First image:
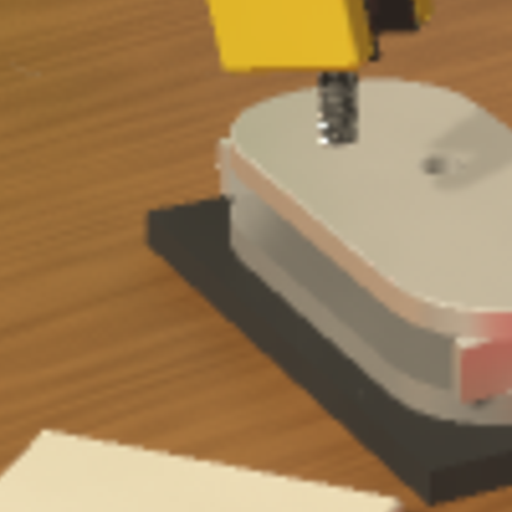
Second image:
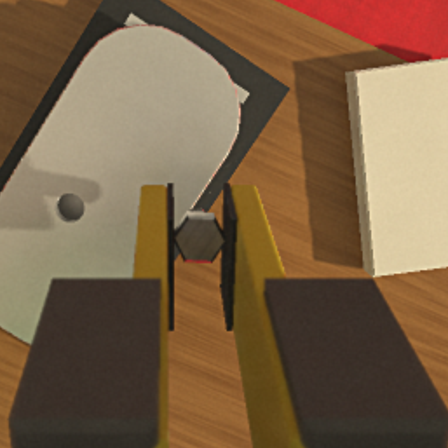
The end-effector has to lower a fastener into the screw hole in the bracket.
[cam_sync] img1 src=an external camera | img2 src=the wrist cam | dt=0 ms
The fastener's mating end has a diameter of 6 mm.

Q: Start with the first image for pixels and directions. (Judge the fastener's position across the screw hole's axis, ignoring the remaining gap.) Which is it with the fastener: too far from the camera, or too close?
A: Too close to the camera, 26.6 mm.
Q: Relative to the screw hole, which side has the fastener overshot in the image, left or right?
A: Left
